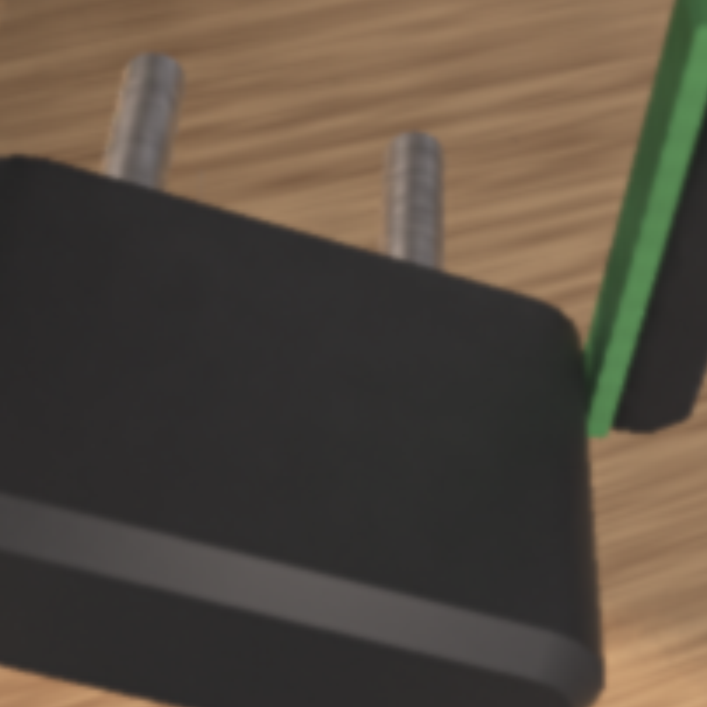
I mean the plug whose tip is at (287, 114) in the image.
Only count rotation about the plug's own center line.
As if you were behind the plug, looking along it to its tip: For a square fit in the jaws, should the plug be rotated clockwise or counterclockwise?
Counterclockwise
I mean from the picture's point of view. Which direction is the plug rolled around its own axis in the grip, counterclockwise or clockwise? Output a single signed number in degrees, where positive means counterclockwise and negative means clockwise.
-16
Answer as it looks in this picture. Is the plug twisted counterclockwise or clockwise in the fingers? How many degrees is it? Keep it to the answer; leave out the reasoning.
Clockwise, 16°
